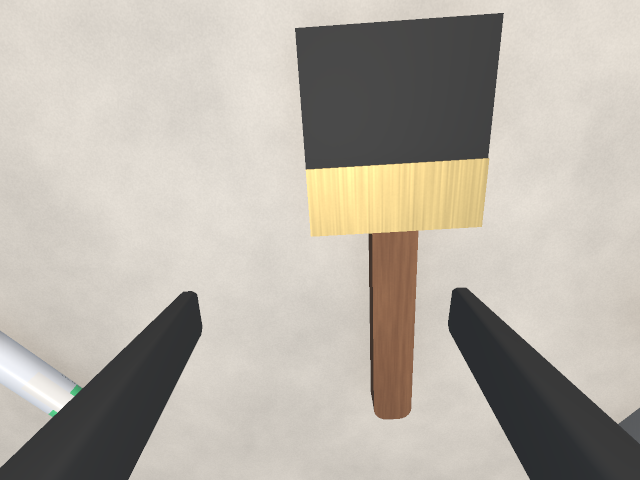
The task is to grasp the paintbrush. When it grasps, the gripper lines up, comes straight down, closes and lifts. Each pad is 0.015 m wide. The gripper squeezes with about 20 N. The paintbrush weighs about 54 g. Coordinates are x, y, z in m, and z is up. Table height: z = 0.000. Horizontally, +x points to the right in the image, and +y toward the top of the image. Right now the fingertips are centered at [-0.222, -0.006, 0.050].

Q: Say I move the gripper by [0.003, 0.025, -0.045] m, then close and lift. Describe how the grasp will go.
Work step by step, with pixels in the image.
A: Open fingertips: [235, 194] and [425, 191]
Their height above the table: 0.005 m
Way in: a finger hits the paintbrush at [430, 211].
Answer: A finger hits the paintbrush on the way in.
